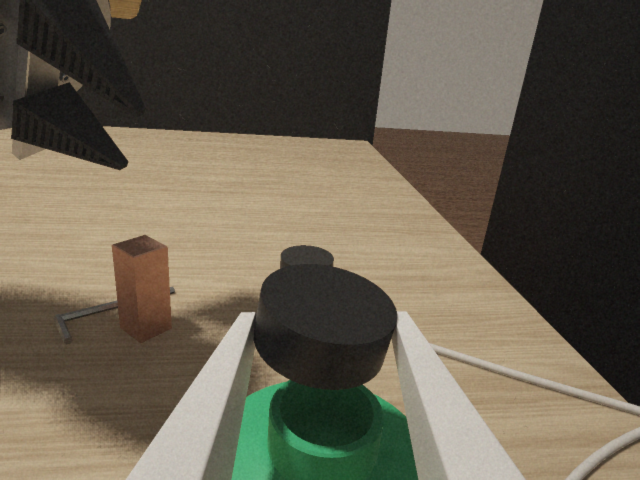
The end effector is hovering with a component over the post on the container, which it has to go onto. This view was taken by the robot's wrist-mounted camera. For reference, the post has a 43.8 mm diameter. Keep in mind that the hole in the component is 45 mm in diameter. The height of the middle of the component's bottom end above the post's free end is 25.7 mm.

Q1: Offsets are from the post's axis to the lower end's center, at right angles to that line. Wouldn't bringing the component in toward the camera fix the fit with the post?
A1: Yes
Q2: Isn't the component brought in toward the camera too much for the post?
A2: No
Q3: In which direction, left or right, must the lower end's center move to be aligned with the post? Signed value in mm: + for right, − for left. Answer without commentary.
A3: 5.6
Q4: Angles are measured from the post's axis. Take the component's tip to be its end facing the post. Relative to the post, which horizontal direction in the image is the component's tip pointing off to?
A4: Left
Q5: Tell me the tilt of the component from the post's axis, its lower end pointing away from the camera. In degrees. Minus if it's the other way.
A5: 1
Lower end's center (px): (319, 341)
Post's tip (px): (326, 408)
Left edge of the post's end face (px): (272, 401)
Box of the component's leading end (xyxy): [253, 303, 383, 390]
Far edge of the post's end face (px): (330, 372)
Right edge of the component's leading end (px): (383, 355)
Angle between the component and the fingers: 87°
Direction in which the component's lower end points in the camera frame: [-0.20, 0.88, 0.43]
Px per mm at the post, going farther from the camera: 1.9
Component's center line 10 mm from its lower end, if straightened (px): (321, 319)
